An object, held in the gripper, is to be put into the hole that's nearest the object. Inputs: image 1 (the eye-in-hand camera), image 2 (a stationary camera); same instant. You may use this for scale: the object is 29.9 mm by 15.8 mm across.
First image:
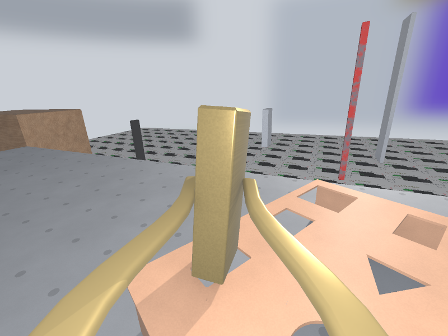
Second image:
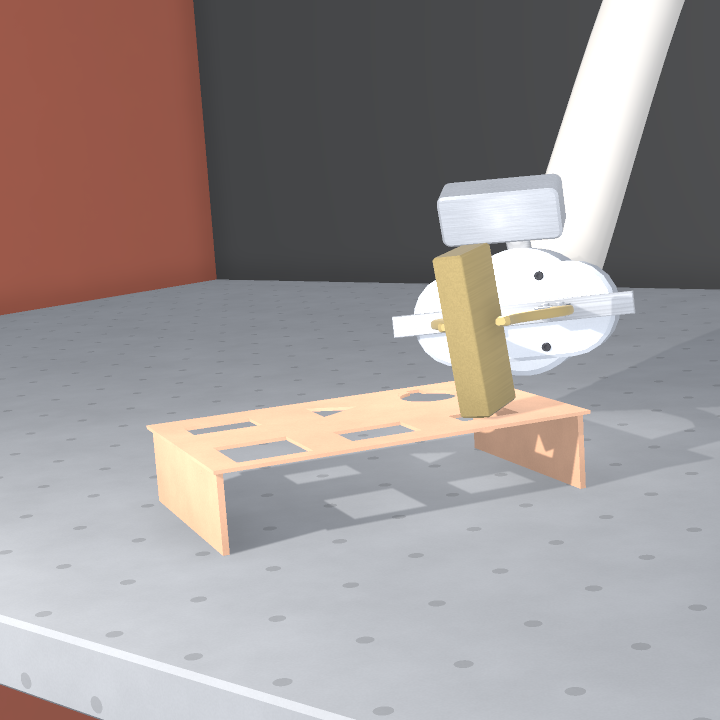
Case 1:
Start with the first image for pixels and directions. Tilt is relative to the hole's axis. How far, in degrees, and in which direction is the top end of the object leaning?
6° to the right
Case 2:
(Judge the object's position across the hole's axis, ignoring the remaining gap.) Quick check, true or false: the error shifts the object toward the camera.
True
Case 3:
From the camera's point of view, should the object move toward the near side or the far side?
Toward the far side.
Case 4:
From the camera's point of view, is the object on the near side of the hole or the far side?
The near side.
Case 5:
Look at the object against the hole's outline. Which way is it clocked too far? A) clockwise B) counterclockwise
B
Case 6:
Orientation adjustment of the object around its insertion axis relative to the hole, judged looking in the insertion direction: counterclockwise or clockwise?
clockwise
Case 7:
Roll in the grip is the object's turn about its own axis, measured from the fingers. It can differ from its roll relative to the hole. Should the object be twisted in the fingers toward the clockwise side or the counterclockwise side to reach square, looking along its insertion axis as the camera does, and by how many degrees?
the counterclockwise side, 17 degrees
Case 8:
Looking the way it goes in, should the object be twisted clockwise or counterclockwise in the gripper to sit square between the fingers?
It should be twisted counterclockwise in the gripper.
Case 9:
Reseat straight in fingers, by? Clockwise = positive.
-17°
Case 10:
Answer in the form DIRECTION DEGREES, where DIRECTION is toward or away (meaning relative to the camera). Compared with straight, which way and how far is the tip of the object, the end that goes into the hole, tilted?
toward 5
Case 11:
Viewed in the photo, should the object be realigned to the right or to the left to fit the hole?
Right
